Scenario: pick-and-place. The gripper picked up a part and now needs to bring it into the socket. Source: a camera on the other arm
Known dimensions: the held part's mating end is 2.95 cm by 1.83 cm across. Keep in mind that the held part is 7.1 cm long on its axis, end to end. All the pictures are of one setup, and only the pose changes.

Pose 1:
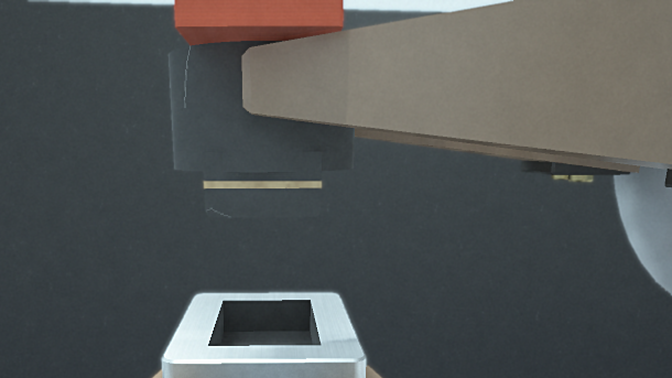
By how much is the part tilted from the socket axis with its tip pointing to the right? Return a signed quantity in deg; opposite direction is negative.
0

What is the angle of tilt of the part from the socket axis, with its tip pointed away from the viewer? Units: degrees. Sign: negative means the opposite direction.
0

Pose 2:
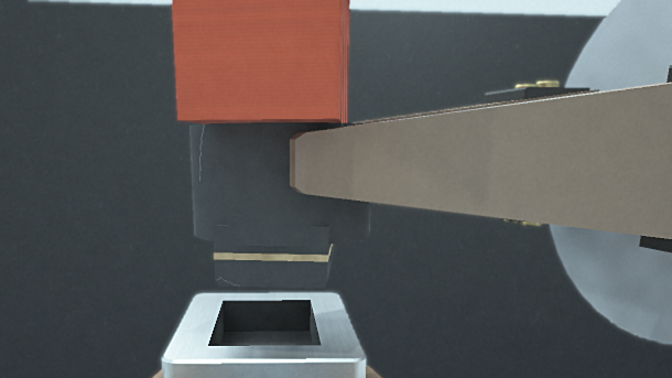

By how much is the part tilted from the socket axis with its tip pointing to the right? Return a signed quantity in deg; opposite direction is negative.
0

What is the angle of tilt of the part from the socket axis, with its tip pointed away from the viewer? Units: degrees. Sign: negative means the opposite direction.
0
